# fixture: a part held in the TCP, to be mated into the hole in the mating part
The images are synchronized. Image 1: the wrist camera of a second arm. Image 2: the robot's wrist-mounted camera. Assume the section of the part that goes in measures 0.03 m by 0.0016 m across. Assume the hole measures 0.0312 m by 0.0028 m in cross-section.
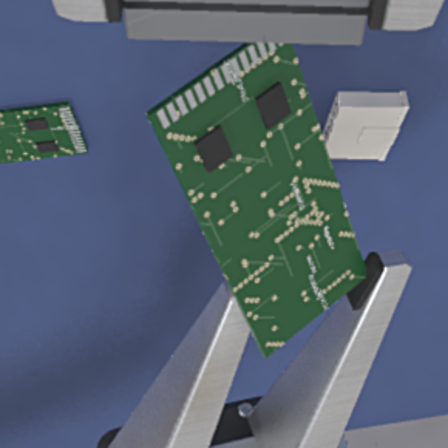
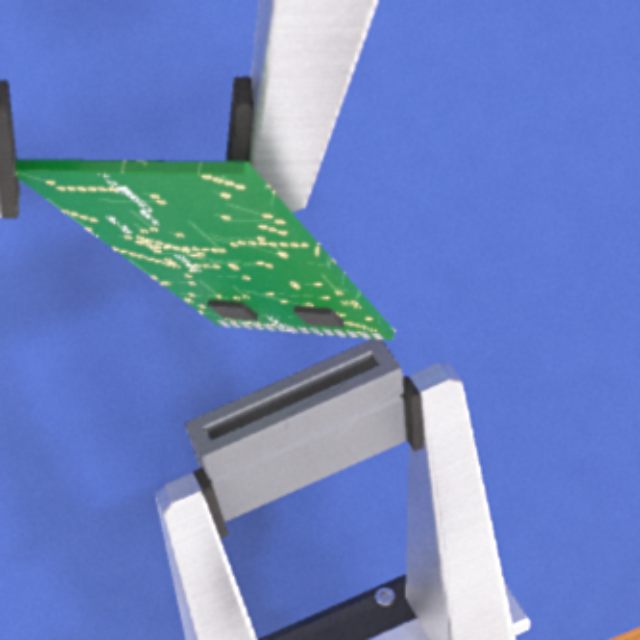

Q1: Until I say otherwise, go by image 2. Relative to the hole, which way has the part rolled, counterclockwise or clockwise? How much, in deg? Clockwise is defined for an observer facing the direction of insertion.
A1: clockwise, 40°

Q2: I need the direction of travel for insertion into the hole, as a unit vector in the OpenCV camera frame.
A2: [0.26, 0.51, 0.82]

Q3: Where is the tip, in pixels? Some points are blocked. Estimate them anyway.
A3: (303, 328)

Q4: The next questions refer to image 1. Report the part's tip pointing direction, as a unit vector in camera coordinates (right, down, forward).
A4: [-0.31, -0.67, -0.67]

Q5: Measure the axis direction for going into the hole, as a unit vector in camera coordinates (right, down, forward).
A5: [0.01, -0.50, -0.87]

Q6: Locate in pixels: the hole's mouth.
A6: (244, 23)

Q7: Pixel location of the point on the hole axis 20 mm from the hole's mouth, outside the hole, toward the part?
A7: (242, 101)

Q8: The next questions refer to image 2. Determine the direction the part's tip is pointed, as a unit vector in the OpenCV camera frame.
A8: [0.45, 0.15, 0.88]

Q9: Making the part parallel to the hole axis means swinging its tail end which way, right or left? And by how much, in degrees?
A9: right, 14°

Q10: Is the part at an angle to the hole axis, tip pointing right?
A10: yes

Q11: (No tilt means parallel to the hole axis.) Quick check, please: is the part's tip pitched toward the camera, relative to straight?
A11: No

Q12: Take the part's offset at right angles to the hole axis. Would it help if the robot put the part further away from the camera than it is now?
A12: No

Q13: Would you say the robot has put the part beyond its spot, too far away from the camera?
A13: Yes

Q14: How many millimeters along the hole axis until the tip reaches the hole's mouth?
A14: 13.0 mm

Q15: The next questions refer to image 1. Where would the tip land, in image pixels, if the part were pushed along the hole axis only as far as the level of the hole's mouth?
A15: (215, 11)

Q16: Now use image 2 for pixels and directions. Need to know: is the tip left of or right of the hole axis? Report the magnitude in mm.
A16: right, 4.0 mm

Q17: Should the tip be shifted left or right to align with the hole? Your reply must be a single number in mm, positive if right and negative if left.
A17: -4.0

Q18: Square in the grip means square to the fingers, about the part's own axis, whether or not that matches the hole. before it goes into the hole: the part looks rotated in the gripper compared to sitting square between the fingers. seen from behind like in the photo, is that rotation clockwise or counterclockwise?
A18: clockwise

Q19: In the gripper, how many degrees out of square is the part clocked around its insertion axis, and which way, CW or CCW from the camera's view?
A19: 12° CW

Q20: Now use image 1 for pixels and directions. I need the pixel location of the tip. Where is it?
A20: (215, 65)

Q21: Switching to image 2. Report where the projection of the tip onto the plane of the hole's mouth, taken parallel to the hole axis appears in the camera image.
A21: (311, 375)

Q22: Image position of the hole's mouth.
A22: (291, 395)

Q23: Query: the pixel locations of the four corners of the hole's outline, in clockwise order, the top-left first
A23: (205, 427), (371, 352), (379, 363), (211, 439)

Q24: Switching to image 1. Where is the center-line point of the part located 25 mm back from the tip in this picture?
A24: (258, 170)

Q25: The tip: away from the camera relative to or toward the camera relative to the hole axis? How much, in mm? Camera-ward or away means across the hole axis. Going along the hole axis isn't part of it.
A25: away, 2.4 mm

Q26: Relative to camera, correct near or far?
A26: Near

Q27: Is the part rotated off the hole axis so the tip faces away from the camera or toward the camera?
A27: away

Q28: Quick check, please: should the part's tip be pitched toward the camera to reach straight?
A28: Yes
